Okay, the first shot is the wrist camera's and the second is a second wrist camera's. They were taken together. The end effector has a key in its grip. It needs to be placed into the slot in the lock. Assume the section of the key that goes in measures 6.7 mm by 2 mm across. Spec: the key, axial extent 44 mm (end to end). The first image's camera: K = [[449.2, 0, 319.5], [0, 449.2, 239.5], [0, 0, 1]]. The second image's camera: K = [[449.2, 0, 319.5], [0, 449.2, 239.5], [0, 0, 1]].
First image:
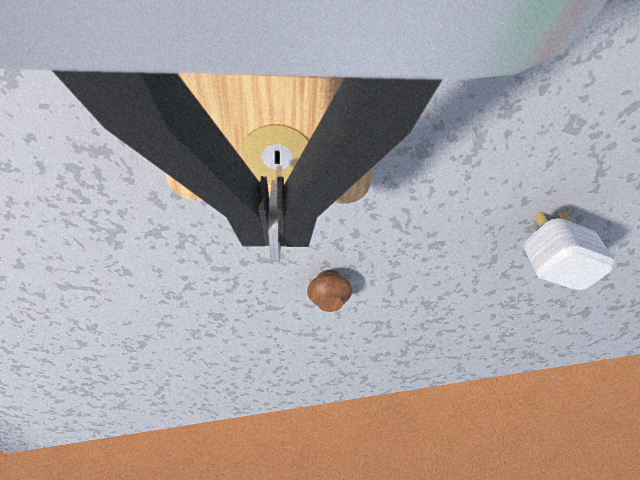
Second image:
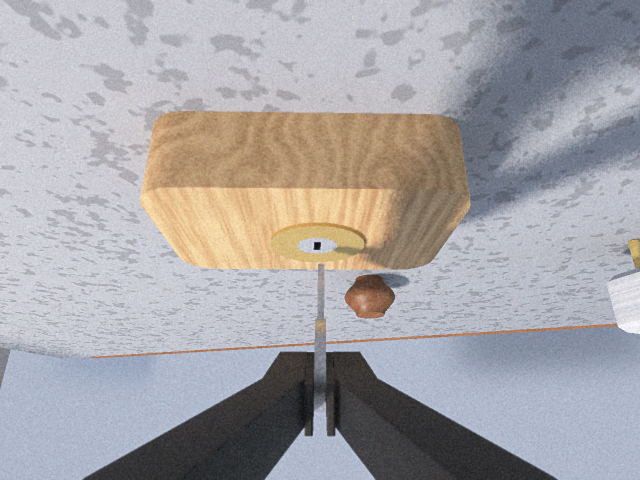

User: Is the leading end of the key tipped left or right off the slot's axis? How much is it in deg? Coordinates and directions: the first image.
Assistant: right, 1°

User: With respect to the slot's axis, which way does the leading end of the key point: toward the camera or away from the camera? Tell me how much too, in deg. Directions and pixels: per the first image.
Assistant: toward, 1°

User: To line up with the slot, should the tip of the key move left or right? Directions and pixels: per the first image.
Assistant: left

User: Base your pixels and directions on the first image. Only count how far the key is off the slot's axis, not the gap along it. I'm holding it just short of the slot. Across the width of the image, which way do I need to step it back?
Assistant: To the left.
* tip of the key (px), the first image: (279, 167)
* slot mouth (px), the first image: (277, 157)
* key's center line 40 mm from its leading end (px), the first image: (274, 239)
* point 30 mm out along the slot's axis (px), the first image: (274, 205)
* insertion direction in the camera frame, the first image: [-0.03, -0.72, 0.70]
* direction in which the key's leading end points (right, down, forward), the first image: [-0.02, -0.73, 0.68]
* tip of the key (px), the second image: (321, 264)
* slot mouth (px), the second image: (317, 245)
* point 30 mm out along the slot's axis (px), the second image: (317, 340)
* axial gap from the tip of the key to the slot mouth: 6 mm
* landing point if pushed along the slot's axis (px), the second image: (321, 246)
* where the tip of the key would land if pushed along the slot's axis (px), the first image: (280, 158)
